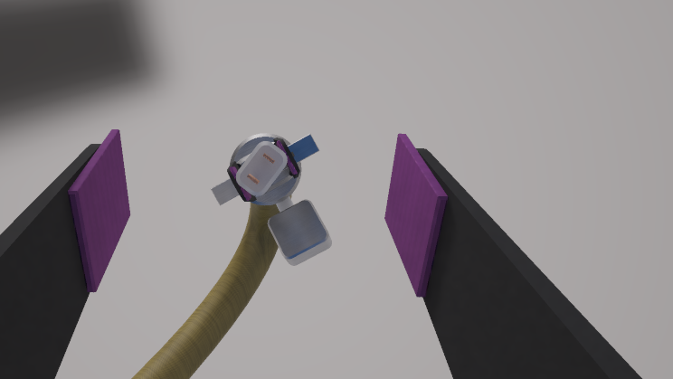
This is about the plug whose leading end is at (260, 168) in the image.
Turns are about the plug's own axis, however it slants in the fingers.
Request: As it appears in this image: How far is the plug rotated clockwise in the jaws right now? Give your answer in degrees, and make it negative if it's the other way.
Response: -24
